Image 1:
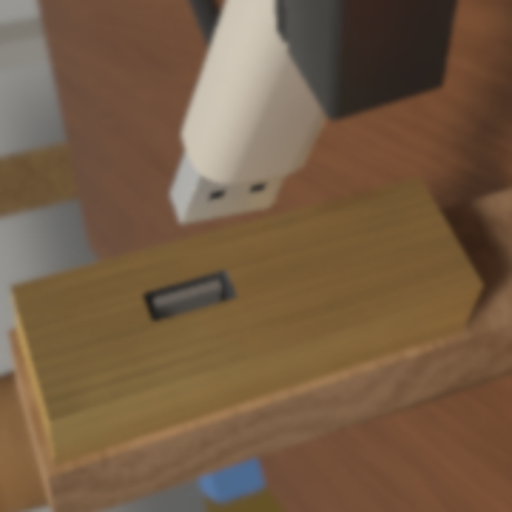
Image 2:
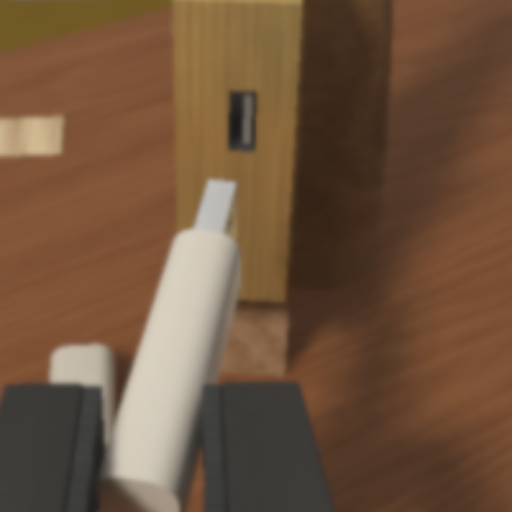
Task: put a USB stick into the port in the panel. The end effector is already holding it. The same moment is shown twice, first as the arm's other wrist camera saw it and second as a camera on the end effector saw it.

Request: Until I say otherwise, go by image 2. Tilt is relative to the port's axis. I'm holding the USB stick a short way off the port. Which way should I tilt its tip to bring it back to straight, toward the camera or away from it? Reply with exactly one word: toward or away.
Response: away
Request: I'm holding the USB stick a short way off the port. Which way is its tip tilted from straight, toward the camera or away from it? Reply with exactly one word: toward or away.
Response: toward
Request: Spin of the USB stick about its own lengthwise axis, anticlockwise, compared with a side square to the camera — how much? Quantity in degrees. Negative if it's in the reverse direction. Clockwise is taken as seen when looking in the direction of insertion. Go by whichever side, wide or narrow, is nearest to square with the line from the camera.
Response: 12
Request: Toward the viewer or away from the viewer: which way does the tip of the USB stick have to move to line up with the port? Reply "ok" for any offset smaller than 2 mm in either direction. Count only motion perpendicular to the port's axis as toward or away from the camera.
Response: toward
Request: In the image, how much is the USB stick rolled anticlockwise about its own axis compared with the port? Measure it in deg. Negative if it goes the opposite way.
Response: 0
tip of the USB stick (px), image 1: [220, 200]
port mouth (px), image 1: [190, 295]
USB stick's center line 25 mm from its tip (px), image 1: [274, 75]
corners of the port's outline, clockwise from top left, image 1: [141, 293], [226, 269], [238, 297], [152, 322]
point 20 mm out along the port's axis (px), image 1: [195, 210]
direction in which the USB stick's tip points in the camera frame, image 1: [-0.31, 0.57, 0.76]
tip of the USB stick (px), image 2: [222, 208]
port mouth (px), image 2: [242, 121]
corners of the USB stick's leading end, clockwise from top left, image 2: [208, 178], [237, 181], [236, 237], [209, 233]
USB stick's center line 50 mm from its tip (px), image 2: [146, 485]
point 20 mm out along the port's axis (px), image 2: [236, 184]
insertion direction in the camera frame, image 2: [0.08, -0.55, 0.83]
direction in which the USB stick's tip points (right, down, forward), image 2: [0.20, -0.65, 0.74]
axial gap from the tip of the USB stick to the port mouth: 23 mm
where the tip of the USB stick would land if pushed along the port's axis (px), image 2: [231, 133]
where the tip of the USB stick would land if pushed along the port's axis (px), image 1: [211, 301]
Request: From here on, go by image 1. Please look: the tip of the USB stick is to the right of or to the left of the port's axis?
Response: right
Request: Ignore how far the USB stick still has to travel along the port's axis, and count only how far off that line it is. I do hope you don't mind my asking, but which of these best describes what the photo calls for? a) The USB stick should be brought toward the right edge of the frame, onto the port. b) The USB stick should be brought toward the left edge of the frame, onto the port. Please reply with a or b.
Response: b
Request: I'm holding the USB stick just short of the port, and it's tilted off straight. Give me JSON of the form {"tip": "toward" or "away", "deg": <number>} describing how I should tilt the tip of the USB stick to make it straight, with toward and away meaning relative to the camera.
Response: {"tip": "toward", "deg": 3}
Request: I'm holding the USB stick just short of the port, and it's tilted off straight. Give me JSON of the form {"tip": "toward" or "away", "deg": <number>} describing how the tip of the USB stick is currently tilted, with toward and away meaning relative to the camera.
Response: {"tip": "away", "deg": 3}
